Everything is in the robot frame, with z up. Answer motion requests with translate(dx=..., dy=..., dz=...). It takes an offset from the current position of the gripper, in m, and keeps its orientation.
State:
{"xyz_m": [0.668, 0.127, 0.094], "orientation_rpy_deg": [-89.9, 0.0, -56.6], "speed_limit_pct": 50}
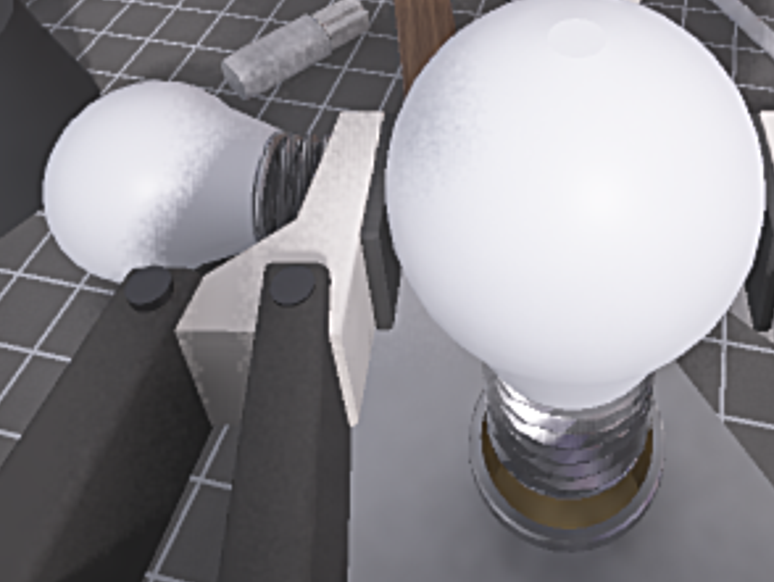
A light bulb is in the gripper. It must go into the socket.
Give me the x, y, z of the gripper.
[0.668, 0.127, 0.094]
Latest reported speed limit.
50%
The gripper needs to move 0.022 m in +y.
translate(dx=0.000, dy=0.022, dz=0.000)
